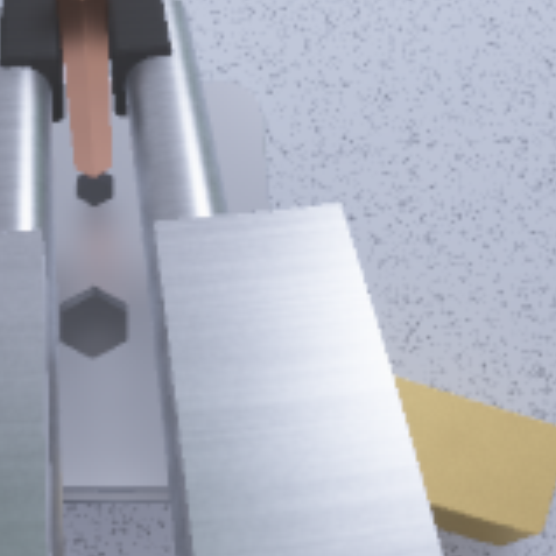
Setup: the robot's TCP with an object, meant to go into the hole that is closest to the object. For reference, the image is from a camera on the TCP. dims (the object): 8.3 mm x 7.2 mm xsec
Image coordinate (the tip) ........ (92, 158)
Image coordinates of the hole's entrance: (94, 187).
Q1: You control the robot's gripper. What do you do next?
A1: Twist the object 4° clockwise, as seen from its upper end. Then guide it straight in.
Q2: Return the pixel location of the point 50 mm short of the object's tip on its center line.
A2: (82, 14)
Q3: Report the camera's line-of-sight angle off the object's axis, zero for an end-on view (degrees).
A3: 26°
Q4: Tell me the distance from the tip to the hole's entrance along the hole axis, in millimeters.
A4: 13.5 mm
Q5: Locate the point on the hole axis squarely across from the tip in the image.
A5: (93, 158)
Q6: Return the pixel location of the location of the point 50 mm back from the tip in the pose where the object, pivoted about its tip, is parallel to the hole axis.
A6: (83, 14)
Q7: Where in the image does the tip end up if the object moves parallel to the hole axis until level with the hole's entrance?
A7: (94, 186)
